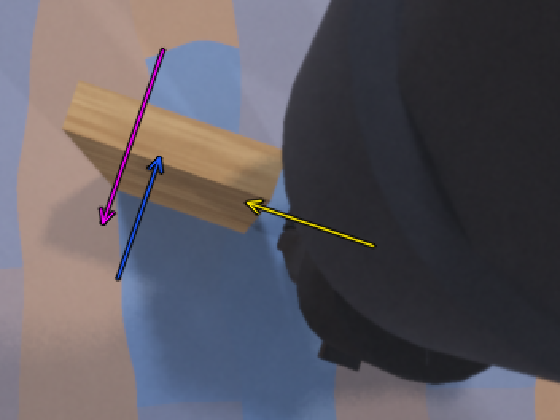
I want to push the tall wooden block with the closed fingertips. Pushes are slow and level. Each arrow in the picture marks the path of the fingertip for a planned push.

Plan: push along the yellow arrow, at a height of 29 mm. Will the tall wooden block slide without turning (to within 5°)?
Yes.
